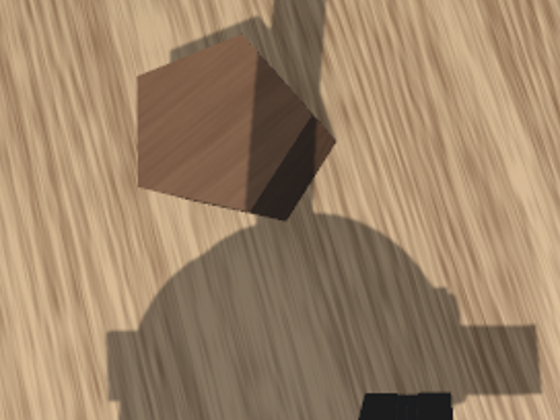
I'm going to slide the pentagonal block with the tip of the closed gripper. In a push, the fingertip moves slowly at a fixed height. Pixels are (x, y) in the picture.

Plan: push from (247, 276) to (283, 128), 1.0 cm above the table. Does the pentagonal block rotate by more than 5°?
Yes.

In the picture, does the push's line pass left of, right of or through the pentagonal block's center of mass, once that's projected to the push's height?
Right of it
